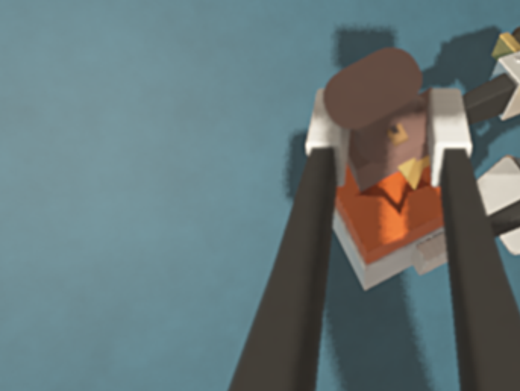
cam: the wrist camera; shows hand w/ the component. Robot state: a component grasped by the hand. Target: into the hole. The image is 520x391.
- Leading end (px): (409, 155)
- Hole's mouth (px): (392, 178)
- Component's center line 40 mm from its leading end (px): (380, 103)
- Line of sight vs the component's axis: 20°
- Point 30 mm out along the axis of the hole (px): (397, 131)
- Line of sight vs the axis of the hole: 28°
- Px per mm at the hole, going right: 2.8
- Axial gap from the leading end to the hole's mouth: 26.0 mm
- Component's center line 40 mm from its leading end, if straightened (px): (423, 69)
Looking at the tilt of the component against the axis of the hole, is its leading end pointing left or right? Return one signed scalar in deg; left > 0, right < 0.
-13
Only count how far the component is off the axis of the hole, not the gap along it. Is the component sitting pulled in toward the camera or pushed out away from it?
Pulled in toward the camera, 5.5 mm.
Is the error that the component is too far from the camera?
No
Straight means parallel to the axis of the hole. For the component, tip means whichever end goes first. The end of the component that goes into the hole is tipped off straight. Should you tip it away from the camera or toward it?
toward
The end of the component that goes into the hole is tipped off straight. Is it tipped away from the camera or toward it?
away
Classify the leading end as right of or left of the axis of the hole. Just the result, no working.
Right
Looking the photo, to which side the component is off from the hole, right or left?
Right
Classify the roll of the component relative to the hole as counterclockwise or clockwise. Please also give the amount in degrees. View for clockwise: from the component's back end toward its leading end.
Clockwise, 4°
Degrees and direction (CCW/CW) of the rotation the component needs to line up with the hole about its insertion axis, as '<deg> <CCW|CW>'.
4 CCW
